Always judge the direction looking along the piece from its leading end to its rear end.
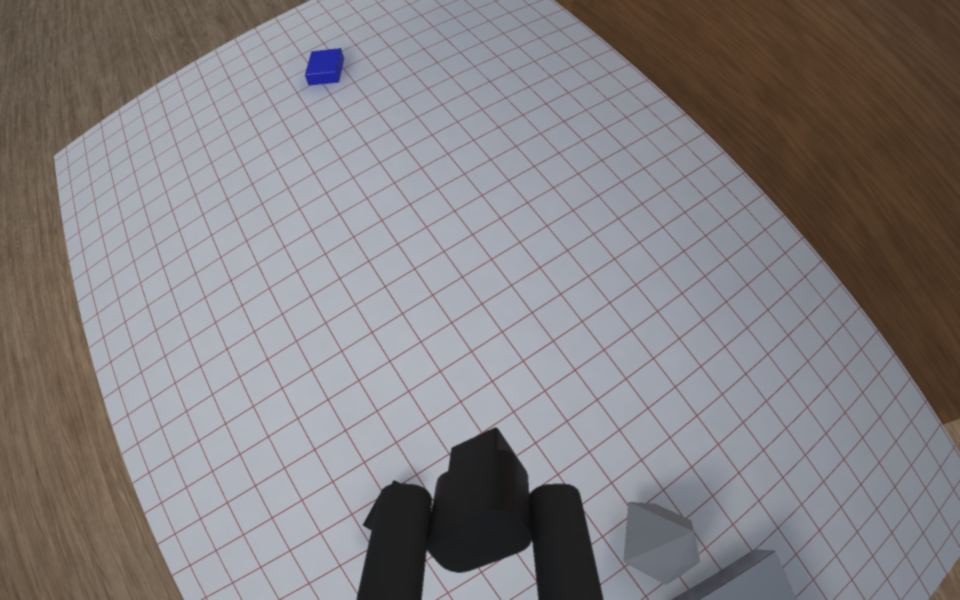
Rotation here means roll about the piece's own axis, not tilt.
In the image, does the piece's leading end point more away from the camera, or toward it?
away
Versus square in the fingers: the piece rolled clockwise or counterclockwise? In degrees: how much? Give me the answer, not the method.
30.5° clockwise
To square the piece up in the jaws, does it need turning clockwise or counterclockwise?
counterclockwise
